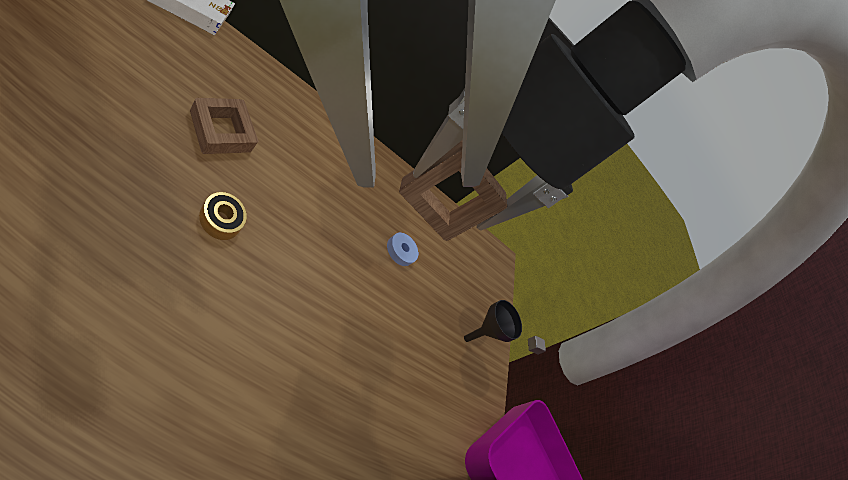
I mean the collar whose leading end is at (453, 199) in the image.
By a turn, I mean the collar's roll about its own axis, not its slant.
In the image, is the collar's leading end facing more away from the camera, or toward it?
toward
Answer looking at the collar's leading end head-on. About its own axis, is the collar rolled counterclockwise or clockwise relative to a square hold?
clockwise
